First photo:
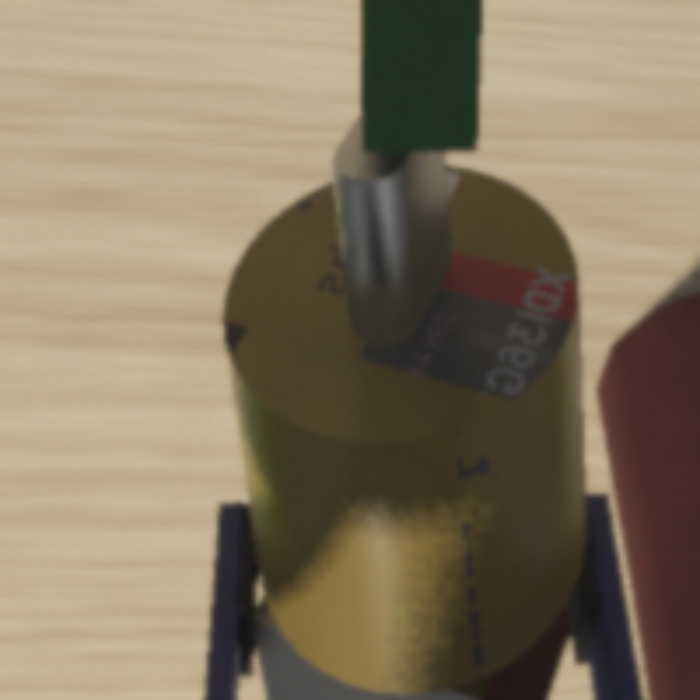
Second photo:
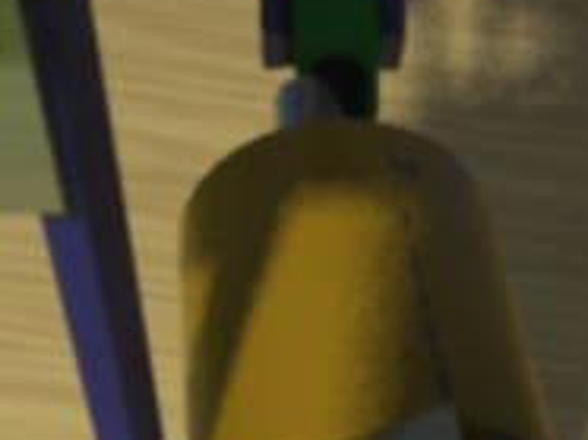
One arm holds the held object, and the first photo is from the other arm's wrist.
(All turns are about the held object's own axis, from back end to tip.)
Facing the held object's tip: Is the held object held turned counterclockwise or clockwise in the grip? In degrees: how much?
clockwise, 25 degrees
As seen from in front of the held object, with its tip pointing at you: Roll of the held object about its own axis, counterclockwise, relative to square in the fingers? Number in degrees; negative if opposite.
-25
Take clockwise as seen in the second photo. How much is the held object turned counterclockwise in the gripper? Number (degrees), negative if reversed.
25
